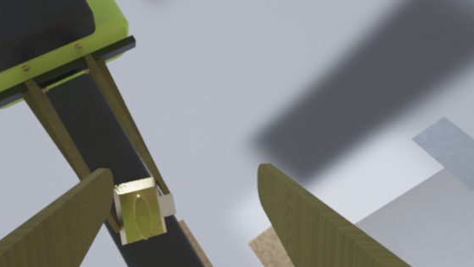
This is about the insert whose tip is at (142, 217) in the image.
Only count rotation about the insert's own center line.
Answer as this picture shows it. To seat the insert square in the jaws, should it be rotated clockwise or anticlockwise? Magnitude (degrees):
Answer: anticlockwise, 20°
